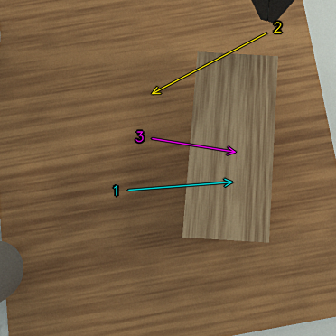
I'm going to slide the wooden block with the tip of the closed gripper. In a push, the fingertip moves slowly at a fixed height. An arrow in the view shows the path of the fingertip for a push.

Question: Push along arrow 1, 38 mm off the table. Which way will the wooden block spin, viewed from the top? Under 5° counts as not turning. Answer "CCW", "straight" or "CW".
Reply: CCW
